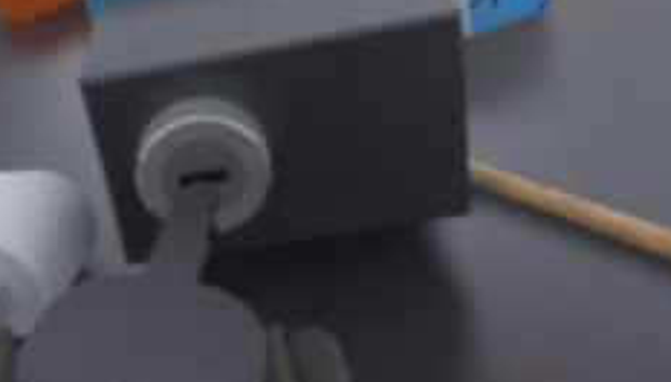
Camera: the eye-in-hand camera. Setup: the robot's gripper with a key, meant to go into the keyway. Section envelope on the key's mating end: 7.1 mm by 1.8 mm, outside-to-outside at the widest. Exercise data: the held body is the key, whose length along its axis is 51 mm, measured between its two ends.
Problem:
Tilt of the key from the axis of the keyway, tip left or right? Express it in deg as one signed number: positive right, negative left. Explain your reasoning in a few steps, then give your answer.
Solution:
Tip at (205, 187)
30 mm back along its center line: (159, 316)
If it were straight, that would be at (209, 313)
The difference has a component of 50.4 px left
At about 8.47 px/mm, that's 50.4 / 8.47 = 6.0 mm
Its rear end leans asin(6.0 / 30) = 12° that way, so its tip points right
=> 12
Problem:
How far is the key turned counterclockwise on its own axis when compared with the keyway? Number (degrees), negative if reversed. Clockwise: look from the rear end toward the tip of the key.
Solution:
-12
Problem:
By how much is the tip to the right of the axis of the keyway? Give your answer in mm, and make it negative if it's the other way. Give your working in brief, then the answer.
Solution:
Tip at (205, 187), keyway at (203, 178)
Gap along the axis ≈ 3.9 mm
Pushed straight in, it lands at (204, 174)
Its miss has a component of 1.3 px right
Scale that way ≈ 6.55 px/mm
Offset = 1.3 / 6.55 = 0.2 mm
=> 0.2
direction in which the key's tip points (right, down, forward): [0.25, -0.48, 0.84]
